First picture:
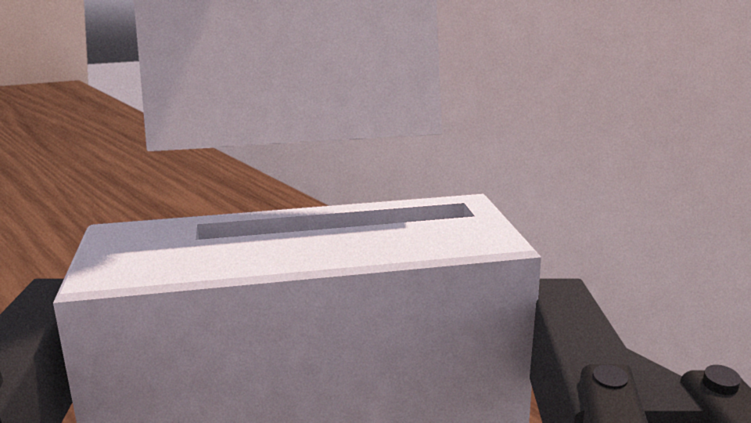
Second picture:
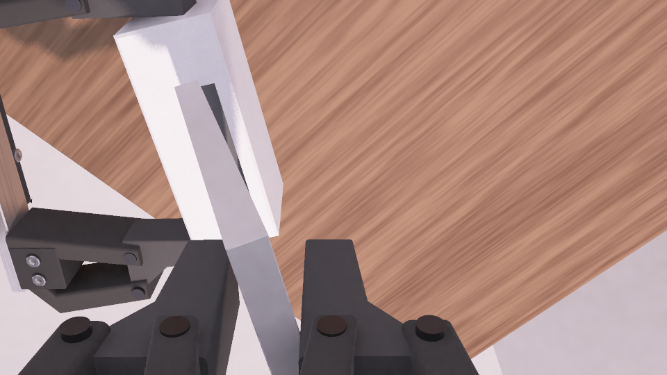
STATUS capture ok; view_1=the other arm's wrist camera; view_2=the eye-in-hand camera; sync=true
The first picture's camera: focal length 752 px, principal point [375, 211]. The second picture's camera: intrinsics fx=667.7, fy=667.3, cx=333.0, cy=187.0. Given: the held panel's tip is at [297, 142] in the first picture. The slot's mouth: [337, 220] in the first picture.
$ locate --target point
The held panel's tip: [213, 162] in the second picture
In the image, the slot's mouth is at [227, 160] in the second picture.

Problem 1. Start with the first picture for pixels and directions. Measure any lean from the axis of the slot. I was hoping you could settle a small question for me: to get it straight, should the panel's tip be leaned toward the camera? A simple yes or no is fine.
No
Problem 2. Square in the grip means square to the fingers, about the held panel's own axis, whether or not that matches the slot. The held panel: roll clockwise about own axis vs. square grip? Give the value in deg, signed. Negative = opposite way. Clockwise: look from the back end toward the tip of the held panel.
-13.6
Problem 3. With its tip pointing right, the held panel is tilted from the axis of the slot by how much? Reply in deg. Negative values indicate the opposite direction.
0.9
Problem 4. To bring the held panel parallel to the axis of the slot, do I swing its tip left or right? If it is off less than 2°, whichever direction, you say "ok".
ok
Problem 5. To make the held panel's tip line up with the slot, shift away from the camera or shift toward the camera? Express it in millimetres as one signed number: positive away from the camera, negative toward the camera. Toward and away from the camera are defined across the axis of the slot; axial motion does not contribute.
1.0
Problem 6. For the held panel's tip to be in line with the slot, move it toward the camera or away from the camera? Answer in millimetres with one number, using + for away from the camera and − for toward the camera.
1.0
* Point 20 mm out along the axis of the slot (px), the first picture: [333, 110]
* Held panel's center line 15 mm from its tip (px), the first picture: [292, 52]
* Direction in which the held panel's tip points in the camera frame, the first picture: [0.05, 0.99, 0.11]
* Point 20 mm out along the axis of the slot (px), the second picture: [219, 189]
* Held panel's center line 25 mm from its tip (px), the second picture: [226, 197]
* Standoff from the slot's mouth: 15.0 mm
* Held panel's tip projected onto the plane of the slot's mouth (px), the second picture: [220, 142]
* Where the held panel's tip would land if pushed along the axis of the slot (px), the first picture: [302, 224]
